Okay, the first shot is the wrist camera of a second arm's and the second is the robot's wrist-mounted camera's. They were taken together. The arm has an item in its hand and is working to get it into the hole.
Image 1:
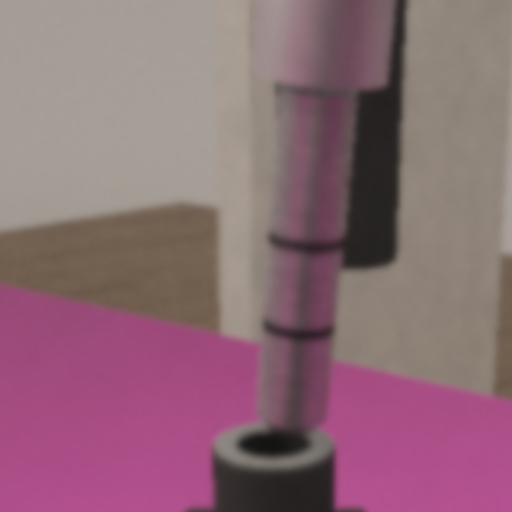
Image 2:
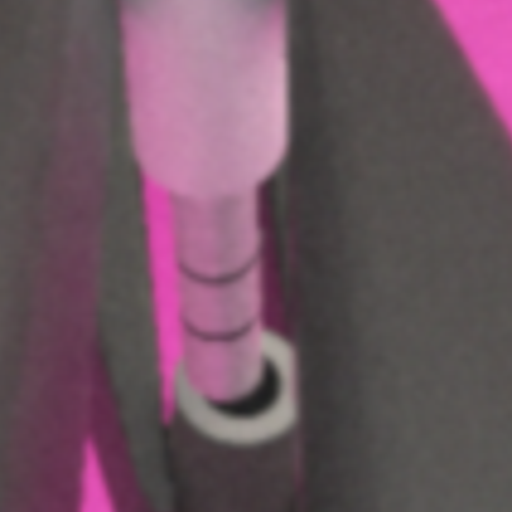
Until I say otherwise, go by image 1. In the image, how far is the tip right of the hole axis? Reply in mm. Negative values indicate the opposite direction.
+1.5
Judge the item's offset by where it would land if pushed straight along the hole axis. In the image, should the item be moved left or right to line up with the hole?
Left
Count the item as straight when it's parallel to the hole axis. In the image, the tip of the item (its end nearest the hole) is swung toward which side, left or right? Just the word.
left
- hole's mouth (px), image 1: [273, 444]
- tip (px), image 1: [290, 425]
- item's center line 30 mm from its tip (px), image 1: [319, 76]
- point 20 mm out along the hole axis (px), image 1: [271, 221]
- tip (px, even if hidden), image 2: [223, 372]
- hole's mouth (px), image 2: [240, 383]
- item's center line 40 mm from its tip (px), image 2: [203, 42]
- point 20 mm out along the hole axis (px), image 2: [254, 235]
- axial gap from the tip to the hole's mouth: 1.8 mm
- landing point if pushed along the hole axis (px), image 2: [222, 384]
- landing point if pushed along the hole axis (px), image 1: [290, 444]
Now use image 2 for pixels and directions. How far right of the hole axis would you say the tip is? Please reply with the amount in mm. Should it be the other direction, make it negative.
-1.5
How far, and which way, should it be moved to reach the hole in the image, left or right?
1.5 mm right
